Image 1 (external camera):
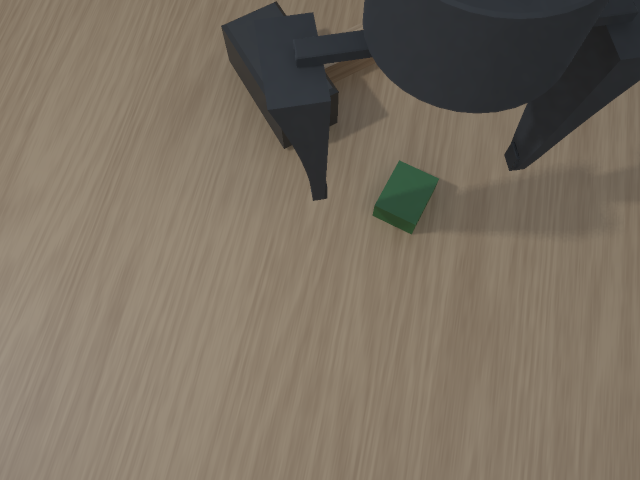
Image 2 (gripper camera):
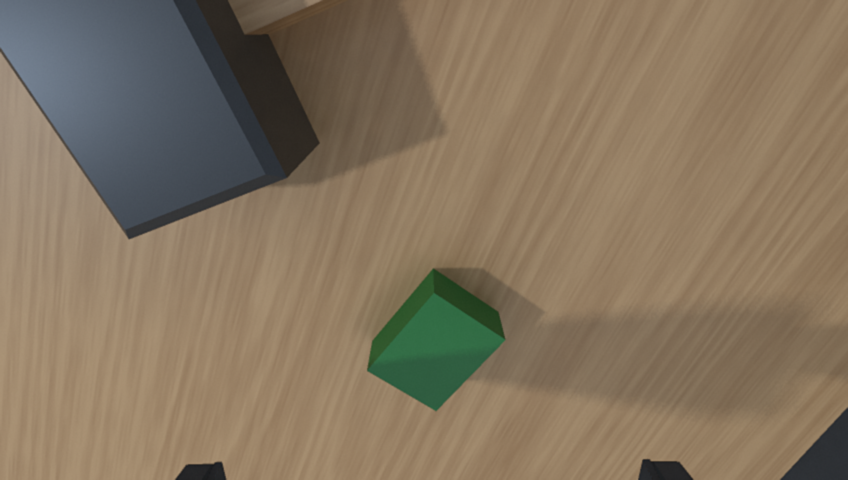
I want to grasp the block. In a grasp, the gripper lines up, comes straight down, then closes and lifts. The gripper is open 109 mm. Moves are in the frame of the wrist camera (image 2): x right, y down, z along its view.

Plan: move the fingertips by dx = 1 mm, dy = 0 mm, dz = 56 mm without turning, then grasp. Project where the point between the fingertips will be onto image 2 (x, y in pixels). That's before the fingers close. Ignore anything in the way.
[431, 402]

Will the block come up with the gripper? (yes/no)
no
